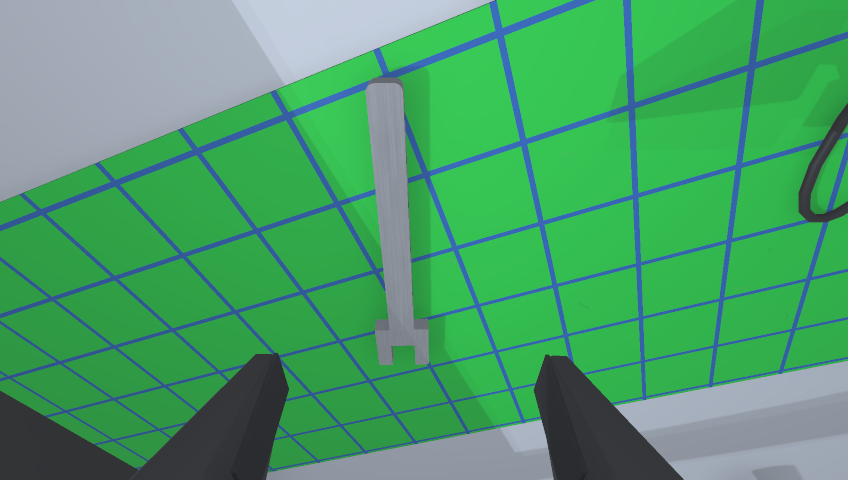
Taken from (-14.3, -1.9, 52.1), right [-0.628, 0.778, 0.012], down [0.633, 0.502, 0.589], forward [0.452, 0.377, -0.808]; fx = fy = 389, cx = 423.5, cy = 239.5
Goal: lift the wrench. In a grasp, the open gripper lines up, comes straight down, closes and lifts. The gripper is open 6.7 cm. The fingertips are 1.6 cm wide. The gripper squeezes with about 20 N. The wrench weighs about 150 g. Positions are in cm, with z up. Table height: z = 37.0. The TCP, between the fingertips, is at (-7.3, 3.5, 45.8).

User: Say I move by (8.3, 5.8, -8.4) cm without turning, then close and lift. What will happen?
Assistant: It's held firmly, and lifts cleanly.

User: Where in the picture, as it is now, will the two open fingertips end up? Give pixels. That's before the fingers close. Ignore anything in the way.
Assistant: (348, 354) and (462, 354)

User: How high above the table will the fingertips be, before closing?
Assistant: 0.4 cm
